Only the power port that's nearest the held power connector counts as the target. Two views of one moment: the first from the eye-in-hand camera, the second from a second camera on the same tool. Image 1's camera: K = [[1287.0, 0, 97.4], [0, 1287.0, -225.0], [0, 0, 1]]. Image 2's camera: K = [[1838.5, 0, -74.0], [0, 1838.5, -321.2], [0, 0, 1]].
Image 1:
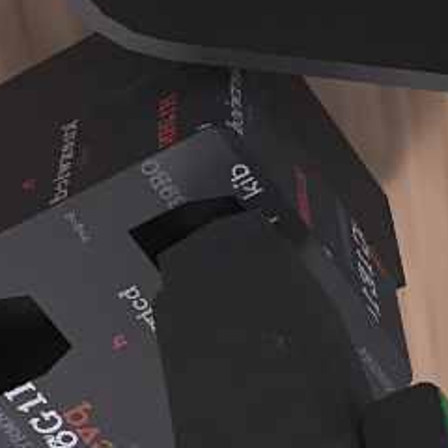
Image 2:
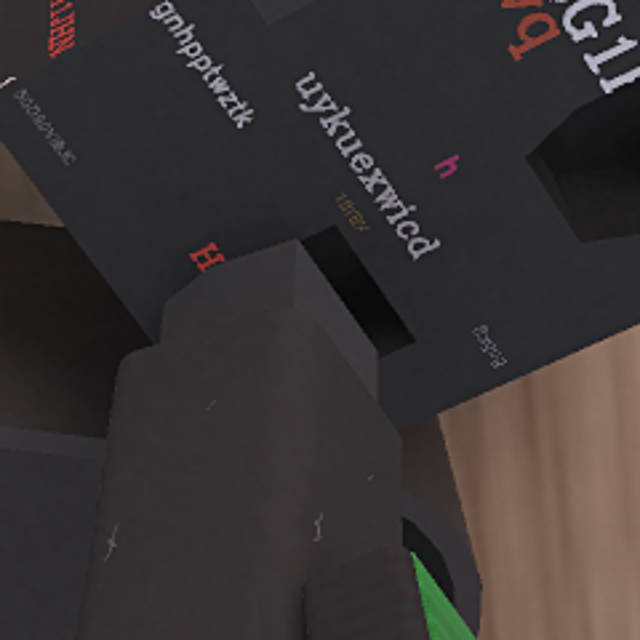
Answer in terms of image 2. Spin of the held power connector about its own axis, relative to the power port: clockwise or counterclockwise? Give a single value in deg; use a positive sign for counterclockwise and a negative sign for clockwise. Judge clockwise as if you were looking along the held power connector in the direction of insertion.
0
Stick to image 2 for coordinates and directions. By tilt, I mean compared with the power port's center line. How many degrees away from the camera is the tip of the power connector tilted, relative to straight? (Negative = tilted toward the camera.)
-5°
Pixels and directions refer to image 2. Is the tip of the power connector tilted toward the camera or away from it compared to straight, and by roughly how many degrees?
Toward the camera, 5°
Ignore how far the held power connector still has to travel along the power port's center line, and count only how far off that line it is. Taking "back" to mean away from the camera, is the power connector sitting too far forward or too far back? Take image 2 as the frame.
too far forward
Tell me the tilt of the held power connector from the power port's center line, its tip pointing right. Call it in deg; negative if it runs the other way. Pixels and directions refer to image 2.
9
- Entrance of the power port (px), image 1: (205, 246)
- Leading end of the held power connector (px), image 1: (233, 263)
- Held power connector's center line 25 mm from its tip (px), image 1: (275, 409)
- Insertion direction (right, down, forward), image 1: [0.07, -0.35, 0.93]
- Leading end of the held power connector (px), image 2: (264, 316)
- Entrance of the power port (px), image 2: (302, 318)
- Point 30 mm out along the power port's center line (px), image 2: (353, 607)
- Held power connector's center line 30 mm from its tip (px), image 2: (241, 635)
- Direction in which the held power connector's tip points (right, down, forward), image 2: [0.21, -0.45, 0.87]
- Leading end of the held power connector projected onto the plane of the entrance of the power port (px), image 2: (262, 305)
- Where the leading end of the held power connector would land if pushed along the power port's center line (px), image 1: (232, 255)
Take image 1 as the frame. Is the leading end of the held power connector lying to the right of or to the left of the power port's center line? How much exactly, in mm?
Right, 3.3 mm
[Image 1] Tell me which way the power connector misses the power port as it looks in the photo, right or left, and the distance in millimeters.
Right, 3.3 millimeters
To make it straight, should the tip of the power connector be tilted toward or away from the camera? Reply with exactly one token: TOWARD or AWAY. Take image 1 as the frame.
TOWARD
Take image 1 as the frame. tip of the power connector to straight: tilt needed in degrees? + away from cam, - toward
-6°
